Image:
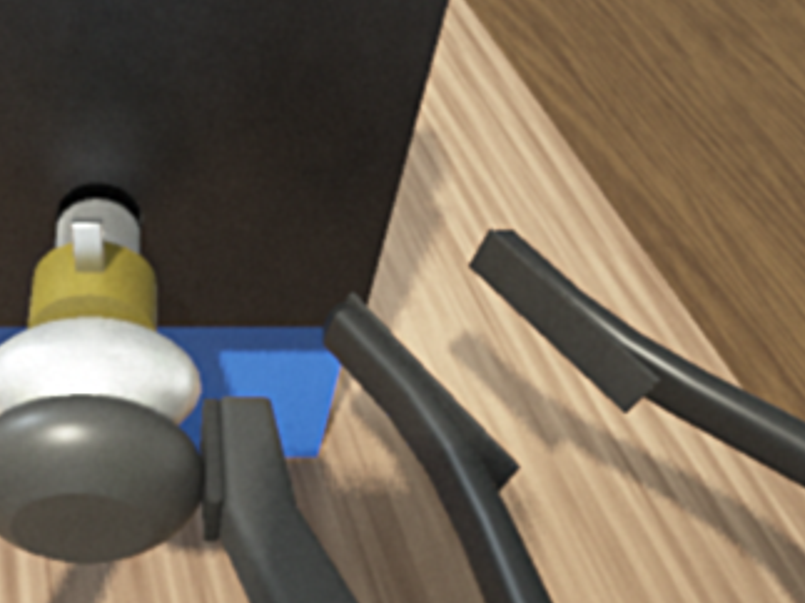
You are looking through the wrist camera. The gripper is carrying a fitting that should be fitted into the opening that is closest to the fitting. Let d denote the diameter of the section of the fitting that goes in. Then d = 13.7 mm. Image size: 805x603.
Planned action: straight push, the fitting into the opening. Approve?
Yes. It's lined up and straight, so slide it straight in.
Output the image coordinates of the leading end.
(98, 230)
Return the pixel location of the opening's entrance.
(99, 218)
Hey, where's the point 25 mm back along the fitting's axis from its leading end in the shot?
(92, 340)
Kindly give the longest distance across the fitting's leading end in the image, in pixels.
77 px
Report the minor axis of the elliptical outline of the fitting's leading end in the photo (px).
58 px
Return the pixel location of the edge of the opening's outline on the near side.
(101, 184)
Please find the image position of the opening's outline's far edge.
(97, 249)
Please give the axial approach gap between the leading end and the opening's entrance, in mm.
2.9 mm
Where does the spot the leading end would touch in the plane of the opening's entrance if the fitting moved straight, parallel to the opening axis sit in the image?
(99, 218)
